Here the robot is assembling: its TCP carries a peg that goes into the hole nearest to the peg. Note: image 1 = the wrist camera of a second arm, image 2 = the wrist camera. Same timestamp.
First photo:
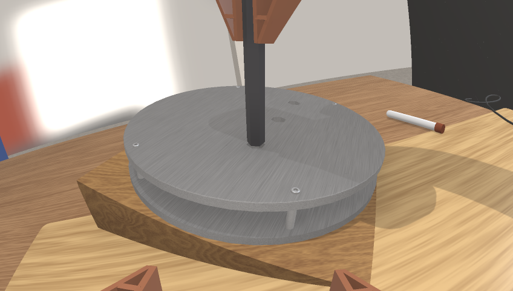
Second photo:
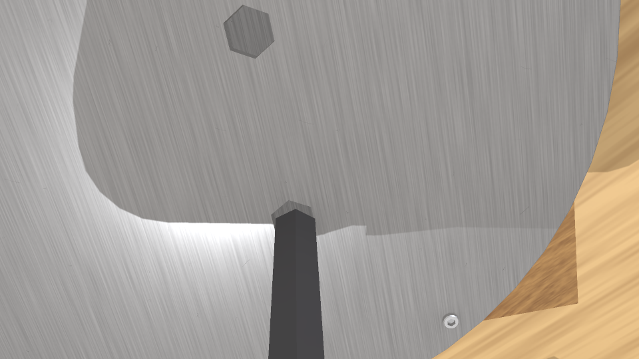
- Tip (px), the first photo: [256, 142]
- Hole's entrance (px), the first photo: [255, 144]
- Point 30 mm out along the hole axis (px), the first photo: [258, 101]
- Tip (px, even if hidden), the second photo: [295, 226]
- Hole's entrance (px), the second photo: [293, 221]
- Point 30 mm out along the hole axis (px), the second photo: [290, 278]
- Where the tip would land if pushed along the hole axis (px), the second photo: [295, 223]
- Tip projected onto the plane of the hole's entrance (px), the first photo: [255, 144]
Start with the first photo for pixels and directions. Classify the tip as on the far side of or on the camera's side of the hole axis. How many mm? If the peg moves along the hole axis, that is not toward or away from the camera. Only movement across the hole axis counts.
0.7 mm to the camera's side
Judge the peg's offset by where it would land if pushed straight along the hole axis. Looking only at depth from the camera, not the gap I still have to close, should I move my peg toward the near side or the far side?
Toward the far side.
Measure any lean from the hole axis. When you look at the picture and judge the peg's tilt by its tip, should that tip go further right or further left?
The tip should go further left.
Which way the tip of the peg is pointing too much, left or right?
It points too much to the right.
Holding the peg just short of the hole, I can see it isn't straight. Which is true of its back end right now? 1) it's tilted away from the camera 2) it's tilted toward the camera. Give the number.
2
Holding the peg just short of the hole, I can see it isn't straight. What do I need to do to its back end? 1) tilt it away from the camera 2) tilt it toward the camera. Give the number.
1
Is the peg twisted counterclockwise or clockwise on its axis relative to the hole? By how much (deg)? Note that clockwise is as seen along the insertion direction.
13 degrees clockwise
